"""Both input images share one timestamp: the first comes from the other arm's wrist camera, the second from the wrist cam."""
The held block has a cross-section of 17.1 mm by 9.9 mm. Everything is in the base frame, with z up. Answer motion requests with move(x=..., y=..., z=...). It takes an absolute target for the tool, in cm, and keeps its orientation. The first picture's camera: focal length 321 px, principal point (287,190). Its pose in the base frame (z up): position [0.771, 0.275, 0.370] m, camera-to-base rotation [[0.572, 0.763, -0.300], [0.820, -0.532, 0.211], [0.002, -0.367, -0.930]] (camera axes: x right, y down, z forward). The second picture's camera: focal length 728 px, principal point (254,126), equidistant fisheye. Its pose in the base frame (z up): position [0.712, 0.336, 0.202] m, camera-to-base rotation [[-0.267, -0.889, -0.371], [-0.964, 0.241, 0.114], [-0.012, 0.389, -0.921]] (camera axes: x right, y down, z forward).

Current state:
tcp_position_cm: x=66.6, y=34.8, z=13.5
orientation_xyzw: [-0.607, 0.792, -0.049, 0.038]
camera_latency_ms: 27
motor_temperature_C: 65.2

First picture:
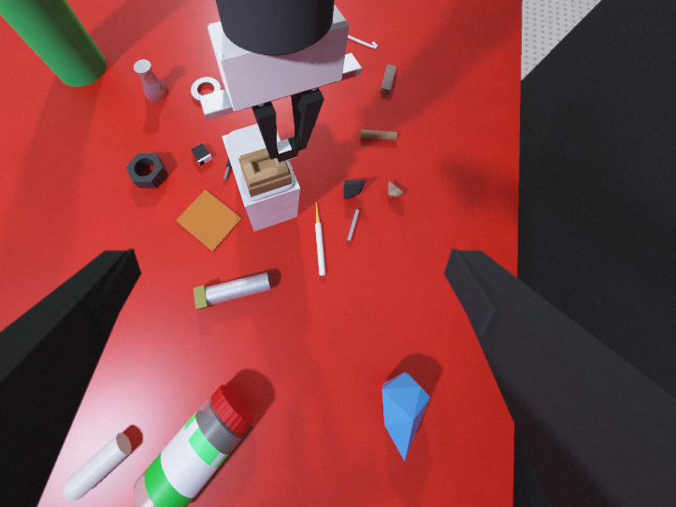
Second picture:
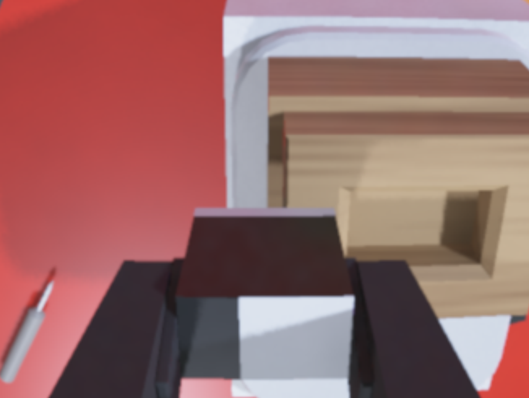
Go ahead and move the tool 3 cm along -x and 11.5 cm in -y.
move(x=63.6, y=23.3, z=13.5)
